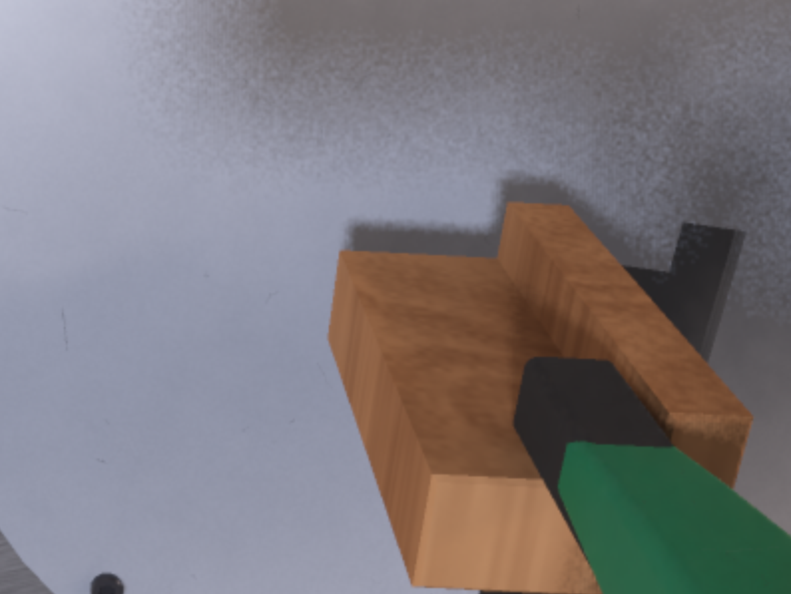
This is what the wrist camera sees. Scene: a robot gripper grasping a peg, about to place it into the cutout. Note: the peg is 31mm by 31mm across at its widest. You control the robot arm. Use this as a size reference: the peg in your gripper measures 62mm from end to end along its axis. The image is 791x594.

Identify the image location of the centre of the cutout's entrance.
x=621, y=313
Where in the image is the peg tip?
x=439, y=298
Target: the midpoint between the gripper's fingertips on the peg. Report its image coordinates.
x=542, y=487
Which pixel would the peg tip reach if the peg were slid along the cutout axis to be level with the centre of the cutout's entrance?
x=395, y=249
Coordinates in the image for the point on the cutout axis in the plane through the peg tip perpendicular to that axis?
x=694, y=370
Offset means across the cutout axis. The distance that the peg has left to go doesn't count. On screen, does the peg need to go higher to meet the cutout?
No
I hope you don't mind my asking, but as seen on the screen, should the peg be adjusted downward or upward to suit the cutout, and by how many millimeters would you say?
Downward, 11.1 mm
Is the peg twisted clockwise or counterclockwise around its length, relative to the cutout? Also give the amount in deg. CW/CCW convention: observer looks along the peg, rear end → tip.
counterclockwise, 5.7 degrees
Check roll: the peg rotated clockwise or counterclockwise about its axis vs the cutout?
counterclockwise
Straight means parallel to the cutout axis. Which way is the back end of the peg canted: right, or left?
It's canted left.
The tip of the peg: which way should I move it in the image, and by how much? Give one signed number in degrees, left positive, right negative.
1.7°
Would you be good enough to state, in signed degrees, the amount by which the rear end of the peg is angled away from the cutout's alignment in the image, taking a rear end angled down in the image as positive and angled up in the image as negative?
+7.2°
